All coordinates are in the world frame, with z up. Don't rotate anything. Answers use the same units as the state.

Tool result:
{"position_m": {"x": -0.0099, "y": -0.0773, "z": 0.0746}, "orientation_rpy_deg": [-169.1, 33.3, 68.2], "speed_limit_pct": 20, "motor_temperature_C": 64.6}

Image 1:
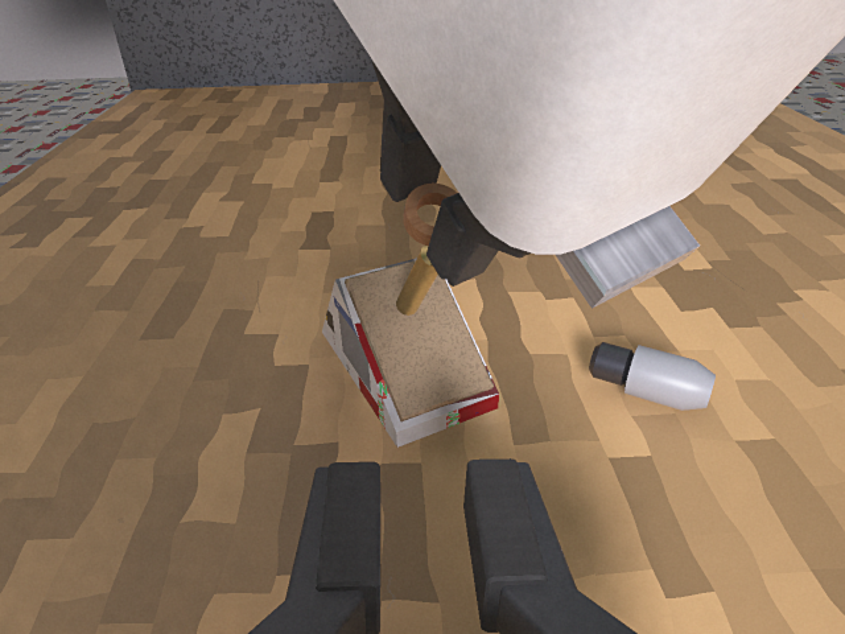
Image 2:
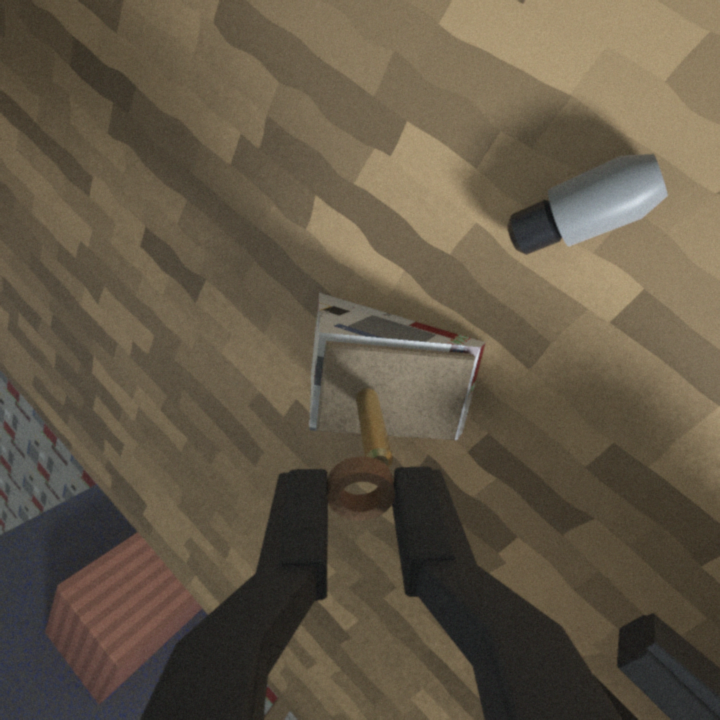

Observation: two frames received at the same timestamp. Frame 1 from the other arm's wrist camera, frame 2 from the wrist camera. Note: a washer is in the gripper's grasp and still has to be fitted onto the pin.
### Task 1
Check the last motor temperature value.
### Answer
64.6 C
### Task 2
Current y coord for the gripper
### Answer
-0.0773
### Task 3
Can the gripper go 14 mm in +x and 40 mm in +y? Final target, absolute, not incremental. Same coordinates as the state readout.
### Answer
{"x": 0.0041, "y": -0.0373, "z": 0.0746}
